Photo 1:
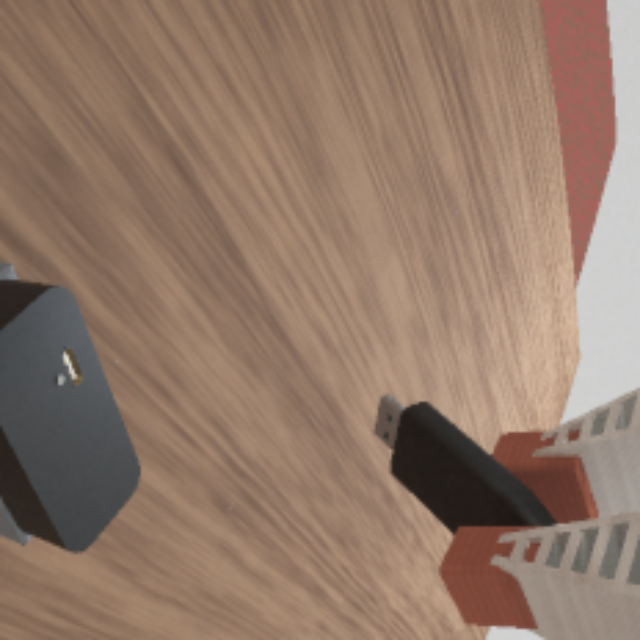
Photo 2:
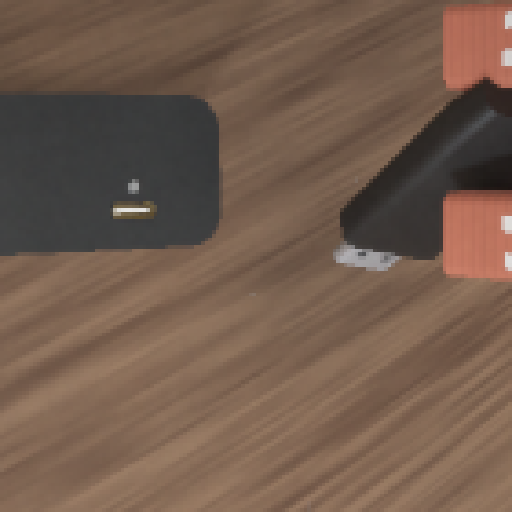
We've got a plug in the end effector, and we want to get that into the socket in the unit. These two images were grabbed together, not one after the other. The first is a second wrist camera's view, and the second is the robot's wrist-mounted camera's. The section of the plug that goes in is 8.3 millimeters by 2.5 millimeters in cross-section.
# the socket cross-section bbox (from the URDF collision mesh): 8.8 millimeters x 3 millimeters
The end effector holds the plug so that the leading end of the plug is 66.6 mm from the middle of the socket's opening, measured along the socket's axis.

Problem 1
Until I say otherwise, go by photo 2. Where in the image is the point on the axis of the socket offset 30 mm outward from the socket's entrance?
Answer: (214, 214)
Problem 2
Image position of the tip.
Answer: (360, 259)
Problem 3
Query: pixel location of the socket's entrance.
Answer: (134, 210)
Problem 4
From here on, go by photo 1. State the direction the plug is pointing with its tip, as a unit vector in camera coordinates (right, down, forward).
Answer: [-0.51, -0.61, 0.61]
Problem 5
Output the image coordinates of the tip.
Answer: (381, 414)
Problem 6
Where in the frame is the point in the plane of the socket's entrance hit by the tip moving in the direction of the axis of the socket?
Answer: (86, 346)
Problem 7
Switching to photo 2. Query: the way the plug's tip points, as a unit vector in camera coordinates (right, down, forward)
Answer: [-0.35, 0.51, 0.78]
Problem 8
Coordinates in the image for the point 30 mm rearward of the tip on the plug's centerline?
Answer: (491, 141)
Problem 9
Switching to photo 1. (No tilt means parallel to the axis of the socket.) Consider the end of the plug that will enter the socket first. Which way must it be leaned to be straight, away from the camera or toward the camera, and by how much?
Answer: Toward the camera, 19.0°
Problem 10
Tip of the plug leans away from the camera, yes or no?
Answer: Yes
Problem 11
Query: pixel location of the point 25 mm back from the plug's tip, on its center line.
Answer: (481, 504)
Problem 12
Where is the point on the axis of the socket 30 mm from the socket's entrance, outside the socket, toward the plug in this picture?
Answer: (189, 394)
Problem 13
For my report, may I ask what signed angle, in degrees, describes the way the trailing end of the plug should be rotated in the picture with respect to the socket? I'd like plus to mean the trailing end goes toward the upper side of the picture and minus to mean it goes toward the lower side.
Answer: +21.9°
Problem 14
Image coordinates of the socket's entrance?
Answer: (72, 366)
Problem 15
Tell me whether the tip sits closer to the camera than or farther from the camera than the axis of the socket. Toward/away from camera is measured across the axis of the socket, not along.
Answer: farther
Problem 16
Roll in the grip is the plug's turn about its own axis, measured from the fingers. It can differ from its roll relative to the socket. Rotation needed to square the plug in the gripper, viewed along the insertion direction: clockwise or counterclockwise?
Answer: Counterclockwise
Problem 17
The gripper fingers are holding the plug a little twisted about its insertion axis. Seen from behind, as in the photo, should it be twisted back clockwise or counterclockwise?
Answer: Counterclockwise
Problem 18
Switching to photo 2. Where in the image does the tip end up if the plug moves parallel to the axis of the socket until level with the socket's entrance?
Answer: (140, 238)
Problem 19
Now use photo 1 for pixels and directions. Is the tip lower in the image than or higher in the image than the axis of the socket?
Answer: higher
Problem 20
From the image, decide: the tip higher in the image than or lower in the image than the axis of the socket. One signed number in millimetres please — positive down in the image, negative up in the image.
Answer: -5
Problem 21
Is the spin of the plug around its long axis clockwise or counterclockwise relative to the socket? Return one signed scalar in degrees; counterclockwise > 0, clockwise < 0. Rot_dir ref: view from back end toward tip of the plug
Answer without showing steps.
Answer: -14.4
